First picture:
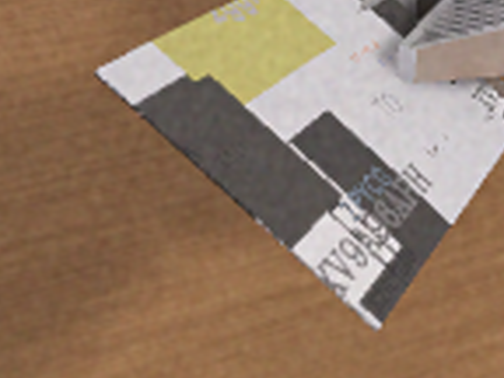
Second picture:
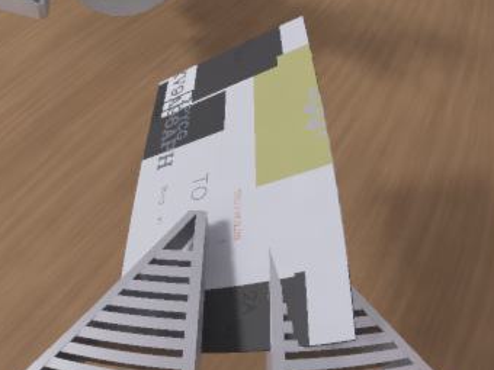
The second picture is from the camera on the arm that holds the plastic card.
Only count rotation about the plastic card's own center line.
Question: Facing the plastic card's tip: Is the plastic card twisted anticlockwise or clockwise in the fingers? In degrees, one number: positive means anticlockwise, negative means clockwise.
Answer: -31

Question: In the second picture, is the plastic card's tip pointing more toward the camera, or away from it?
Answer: away

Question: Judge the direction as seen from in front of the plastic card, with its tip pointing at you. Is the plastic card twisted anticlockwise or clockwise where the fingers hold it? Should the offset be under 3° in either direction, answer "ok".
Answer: clockwise

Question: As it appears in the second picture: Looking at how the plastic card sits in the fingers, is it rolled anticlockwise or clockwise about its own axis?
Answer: anticlockwise

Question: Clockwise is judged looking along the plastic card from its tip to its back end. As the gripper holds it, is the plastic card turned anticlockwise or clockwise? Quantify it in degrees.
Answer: clockwise, 31°
